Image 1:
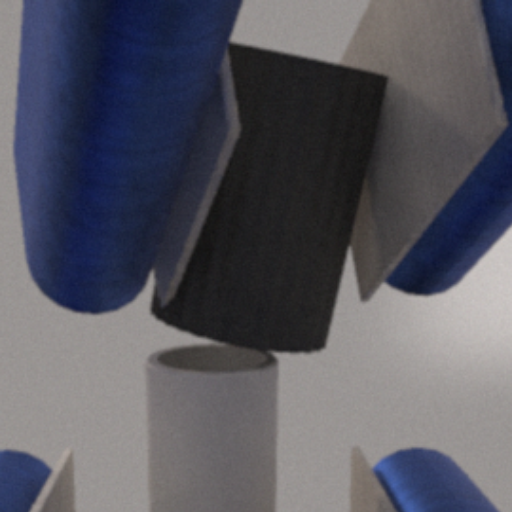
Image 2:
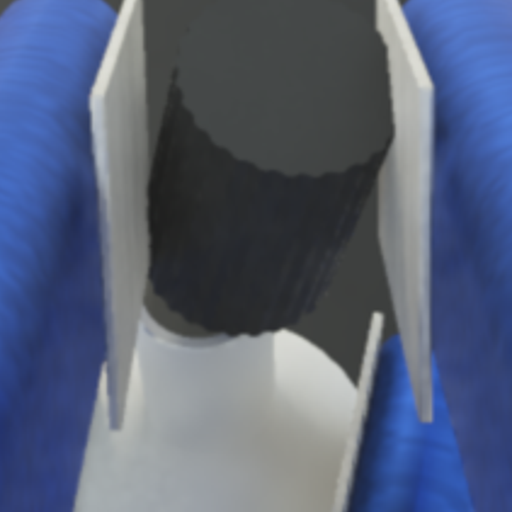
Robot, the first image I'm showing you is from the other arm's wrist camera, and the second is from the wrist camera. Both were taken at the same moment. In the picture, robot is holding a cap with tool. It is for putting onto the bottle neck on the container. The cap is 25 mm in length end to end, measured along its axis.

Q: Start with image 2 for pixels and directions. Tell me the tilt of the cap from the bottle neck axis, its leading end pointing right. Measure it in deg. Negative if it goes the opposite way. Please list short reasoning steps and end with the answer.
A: Leading end at x=236, y=246
20 mm back along its center line: x=280, y=113
If it were straight, that would be at x=229, y=102
The difference has a component of 49.7 px right
At about 13.18 px/mm, that's 49.7 / 13.18 = 3.8 mm
Its tail end leans asin(3.8 / 20) = 11° that way, so its leading end points left
=> -11

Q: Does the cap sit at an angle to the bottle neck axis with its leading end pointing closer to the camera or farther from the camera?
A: farther

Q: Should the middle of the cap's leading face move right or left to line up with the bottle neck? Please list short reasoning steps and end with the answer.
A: Leading end at x=236, y=246, bottle neck at x=200, y=284
Gap along the axis ≈ 2.3 mm
Pushed straight on, it lands at x=237, y=260
Its miss has a component of 39.1 px right
Scale that way ≈ 11.54 px/mm
Offset = 39.1 / 11.54 = 3.4 mm
=> left
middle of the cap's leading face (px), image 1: x=238, y=327
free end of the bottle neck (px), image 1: x=211, y=358
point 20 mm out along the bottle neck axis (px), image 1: x=210, y=135
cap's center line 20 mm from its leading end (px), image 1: x=282, y=111
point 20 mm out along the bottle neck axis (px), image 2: x=187, y=146
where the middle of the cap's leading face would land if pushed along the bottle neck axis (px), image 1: x=238, y=350

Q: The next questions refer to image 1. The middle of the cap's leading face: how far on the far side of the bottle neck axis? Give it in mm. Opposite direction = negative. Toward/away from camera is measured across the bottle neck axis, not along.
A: 3.1

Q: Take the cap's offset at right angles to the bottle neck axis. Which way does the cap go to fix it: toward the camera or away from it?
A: Toward the camera, 3.1 mm.
